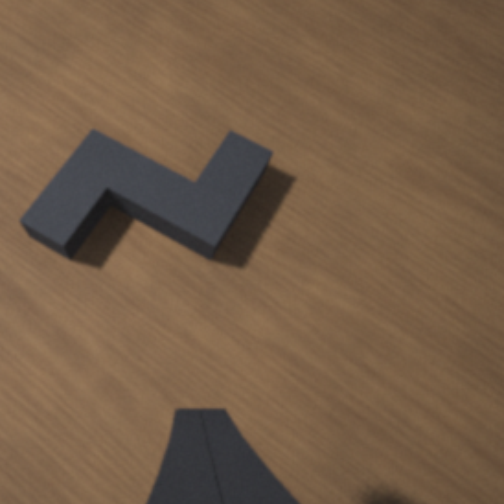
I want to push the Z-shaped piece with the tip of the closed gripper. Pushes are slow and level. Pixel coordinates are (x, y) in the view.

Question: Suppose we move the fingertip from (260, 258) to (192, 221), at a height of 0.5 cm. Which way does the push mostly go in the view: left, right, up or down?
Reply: left

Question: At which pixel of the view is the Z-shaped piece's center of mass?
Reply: (151, 194)

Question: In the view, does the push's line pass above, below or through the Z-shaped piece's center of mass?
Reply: Through it

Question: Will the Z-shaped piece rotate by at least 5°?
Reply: No.
